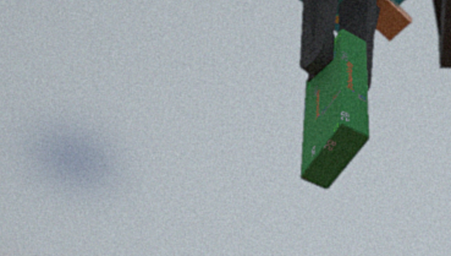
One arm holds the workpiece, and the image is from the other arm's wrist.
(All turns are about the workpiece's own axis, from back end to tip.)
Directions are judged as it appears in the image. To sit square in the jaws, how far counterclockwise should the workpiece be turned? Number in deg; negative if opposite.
-11.9
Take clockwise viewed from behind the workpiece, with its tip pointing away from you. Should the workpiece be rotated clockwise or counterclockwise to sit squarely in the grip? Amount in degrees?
Counterclockwise, 11.9 degrees
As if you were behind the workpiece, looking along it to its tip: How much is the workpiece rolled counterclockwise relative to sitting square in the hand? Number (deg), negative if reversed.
-11.9
